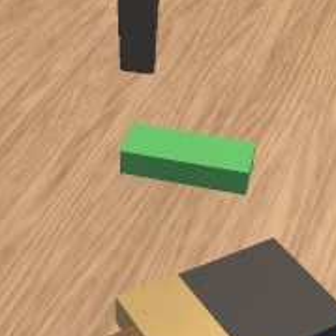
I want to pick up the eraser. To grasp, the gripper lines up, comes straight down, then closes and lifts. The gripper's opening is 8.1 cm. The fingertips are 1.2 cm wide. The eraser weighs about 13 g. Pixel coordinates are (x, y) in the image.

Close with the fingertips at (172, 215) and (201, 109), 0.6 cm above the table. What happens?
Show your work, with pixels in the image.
Way in: clear.
The fingers overlap it by 0.6 cm from their tips.
Width at the pads: 2.2 cm
Once gripped, the pads press on it head-on.
Weight: about 13 g
Center of mass: (187, 157), 0.0 cm horizontally from the middle of where it's gripped
The pads can hold that.
Answer: It's held firmly, and lifts cleanly.
